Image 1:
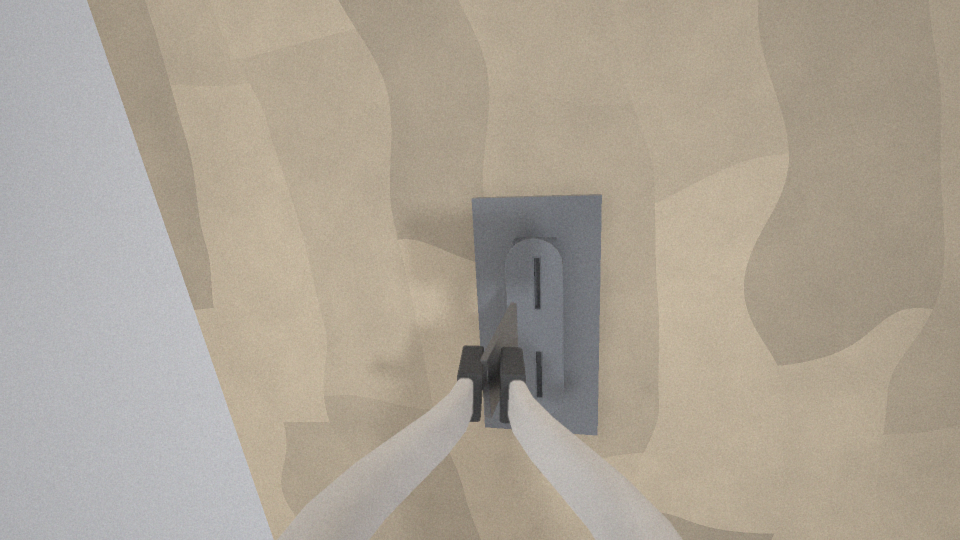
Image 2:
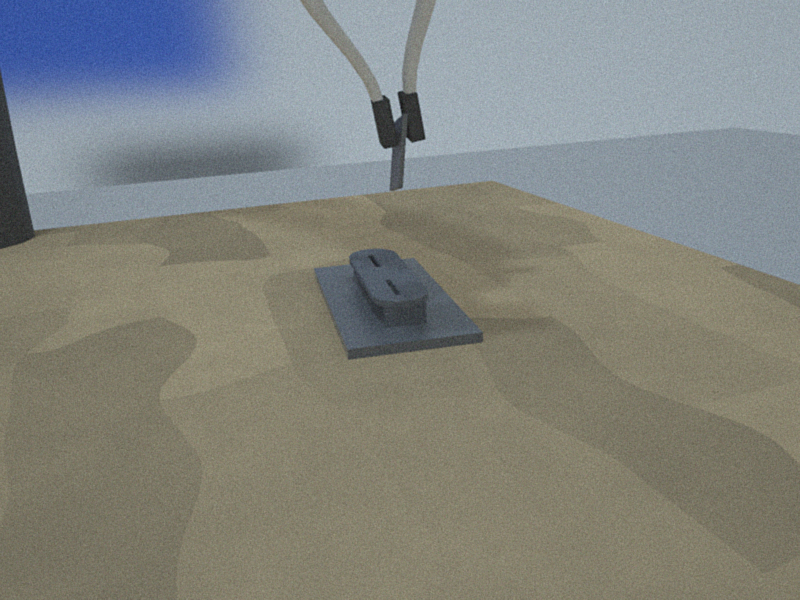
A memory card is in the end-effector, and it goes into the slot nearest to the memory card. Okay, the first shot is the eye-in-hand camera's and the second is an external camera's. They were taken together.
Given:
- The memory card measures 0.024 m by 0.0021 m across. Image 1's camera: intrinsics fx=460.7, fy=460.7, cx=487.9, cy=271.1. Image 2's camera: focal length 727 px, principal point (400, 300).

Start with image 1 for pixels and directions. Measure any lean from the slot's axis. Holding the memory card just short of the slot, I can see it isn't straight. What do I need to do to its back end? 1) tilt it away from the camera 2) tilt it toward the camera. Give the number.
2
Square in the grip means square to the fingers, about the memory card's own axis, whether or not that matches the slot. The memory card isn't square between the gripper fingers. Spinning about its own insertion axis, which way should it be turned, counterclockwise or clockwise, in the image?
clockwise
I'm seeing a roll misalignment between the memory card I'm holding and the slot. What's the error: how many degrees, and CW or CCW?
3° CW
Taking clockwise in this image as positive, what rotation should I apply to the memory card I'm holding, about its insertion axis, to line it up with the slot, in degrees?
-3°
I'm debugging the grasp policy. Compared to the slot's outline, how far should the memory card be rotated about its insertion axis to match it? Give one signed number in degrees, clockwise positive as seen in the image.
-3°
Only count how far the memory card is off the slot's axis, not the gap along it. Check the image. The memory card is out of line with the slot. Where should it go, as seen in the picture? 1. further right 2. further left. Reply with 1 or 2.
1
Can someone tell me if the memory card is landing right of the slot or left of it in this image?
It's landing left of it.
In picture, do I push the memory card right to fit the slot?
Yes
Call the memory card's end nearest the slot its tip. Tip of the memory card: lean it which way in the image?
Left
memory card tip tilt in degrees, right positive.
5
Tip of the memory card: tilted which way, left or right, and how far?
5° to the right
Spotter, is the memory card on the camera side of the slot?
No
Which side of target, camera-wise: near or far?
Far.
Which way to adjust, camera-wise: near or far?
Near.
